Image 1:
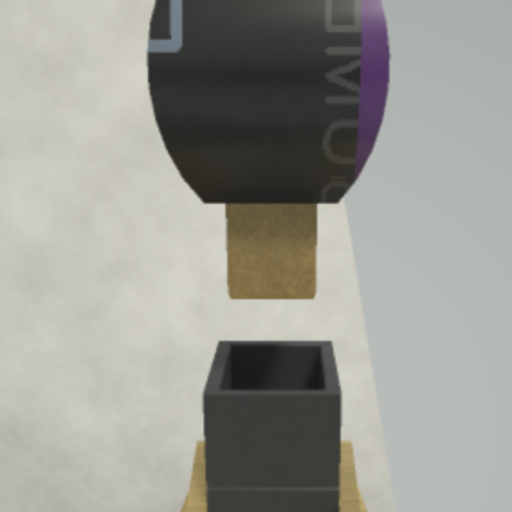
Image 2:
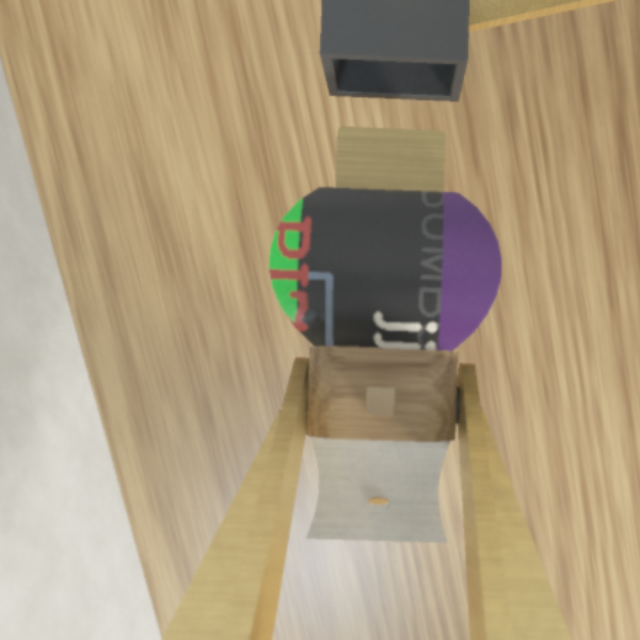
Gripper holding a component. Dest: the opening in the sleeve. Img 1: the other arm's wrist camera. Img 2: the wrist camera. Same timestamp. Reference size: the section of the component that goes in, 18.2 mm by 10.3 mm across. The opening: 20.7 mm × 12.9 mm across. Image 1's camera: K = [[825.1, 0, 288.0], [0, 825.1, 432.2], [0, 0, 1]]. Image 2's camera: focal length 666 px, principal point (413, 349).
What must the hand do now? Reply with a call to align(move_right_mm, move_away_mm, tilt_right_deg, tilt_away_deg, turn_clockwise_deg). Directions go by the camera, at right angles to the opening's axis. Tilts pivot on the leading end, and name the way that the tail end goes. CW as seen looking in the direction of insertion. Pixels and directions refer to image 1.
align(0.0, 0.0, 0, 0, 0)

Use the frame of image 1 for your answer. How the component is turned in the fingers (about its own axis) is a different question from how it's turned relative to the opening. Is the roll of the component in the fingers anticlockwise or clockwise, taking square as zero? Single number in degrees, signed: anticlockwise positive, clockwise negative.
0
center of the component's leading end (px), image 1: (273, 284)
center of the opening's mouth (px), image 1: (273, 365)
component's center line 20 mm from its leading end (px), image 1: (272, 116)
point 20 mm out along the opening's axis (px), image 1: (272, 208)
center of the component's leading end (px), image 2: (391, 138)
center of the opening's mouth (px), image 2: (394, 79)
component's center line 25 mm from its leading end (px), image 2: (386, 280)
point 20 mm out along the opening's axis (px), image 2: (390, 191)
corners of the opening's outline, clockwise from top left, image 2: (331, 59), (456, 65), (449, 97), (338, 92)
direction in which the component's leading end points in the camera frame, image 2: [0.03, -1.00, 0.04]
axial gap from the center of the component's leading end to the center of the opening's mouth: 10.7 mm
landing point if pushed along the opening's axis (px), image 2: (394, 79)
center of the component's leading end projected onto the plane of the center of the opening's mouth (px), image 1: (273, 365)
